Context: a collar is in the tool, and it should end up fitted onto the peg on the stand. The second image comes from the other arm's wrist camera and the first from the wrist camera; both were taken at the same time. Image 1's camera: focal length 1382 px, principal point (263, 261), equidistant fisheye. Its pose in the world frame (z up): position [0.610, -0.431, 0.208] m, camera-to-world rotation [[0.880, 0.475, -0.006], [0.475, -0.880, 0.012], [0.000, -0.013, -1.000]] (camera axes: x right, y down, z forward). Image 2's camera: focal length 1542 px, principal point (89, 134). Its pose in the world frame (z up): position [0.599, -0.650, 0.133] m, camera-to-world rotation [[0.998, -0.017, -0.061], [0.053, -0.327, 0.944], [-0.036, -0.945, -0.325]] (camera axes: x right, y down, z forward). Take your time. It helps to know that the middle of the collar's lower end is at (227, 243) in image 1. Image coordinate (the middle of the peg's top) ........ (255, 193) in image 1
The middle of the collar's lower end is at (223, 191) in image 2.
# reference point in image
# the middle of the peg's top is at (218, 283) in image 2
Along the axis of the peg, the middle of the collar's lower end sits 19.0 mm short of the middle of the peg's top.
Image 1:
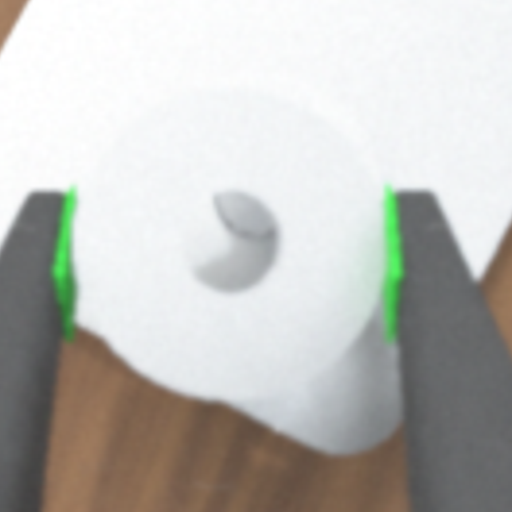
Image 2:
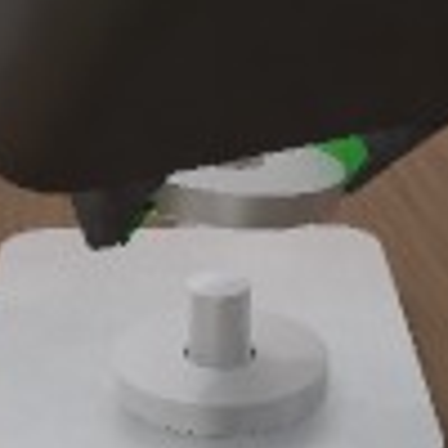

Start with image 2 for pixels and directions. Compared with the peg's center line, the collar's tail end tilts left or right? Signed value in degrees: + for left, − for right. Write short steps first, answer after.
Leading end at (223, 191)
10 mm back along its center line: (230, 128)
If it were straight, that would be at (222, 129)
The difference has a component of 7.5 px right
At about 6.65 px/mm, that's 7.5 / 6.65 = 1.1 mm
Its tail end leans asin(1.1 / 10) = 6° that way, so its leading end points left
So: -6
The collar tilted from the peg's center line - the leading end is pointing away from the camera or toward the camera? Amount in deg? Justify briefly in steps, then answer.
If it were straight, the collar would be seen about 69° from end-on
It's seen about 73° from end-on
Its tail end leans 73 - 69 = 4° away from the camera, so its leading end points toward the camera
So: 4° toward
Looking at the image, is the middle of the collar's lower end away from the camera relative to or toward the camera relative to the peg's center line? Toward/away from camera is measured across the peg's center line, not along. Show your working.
Leading end at (223, 191), peg at (218, 283)
Gap along the axis ≈ 19.0 mm
Pushed straight on, it lands at (224, 304)
Its miss has a component of 20.5 px toward the camera
Scale that way ≈ 2.66 px/mm
Offset = 20.5 / 2.66 = 7.7 mm
So: toward
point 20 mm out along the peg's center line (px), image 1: (254, 182)
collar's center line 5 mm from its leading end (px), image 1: (232, 242)
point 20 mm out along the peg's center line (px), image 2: (217, 167)
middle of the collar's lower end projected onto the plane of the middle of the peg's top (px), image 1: (231, 247)
